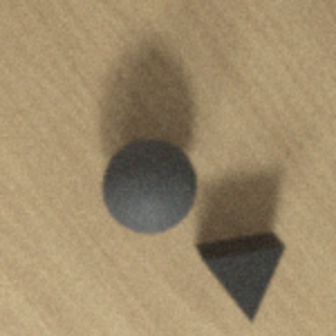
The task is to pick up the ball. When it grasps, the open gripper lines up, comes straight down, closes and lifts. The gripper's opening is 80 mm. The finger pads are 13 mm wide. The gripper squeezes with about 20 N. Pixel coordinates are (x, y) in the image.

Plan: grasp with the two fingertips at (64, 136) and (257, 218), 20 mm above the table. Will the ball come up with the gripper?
Yes
